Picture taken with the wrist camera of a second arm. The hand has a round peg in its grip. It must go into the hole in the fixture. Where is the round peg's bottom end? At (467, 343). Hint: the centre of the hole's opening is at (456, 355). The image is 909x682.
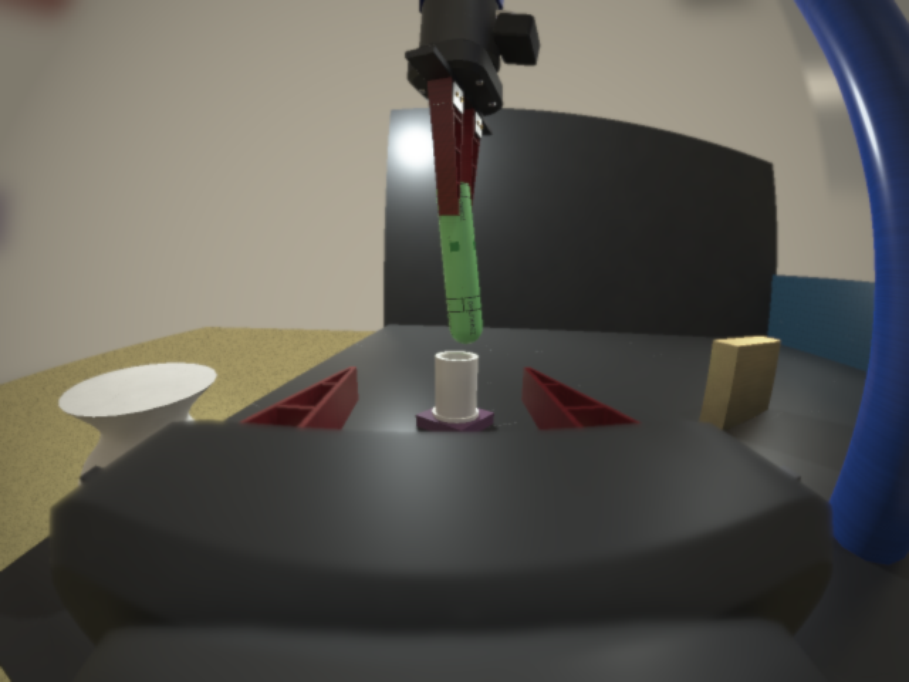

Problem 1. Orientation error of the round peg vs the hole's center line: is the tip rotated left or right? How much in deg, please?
7° right
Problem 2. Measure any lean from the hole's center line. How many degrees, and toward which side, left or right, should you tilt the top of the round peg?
7 degrees, right
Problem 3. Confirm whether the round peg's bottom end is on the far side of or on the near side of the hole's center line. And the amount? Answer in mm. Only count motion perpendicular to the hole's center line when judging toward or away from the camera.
Unclear from this view: probably between 18.0 mm to the near side and 2.0 mm to the far side. A closer look or another angle would help.
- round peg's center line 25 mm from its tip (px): (464, 307)
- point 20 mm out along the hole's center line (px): (457, 328)
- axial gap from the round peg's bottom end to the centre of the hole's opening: 11.1 mm
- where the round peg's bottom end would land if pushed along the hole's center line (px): (467, 359)
